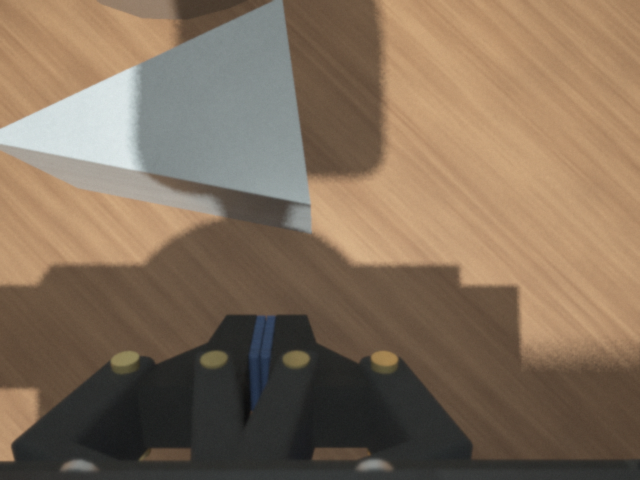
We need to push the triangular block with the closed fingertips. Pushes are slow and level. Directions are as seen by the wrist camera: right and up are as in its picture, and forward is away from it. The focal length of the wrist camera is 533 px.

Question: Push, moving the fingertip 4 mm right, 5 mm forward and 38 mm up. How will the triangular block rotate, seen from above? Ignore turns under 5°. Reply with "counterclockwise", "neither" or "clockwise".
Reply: counterclockwise

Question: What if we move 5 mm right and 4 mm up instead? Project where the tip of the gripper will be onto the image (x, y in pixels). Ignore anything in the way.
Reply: (291, 323)

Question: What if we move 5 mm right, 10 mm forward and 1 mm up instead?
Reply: (292, 329)

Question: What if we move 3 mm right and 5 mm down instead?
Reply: (280, 364)
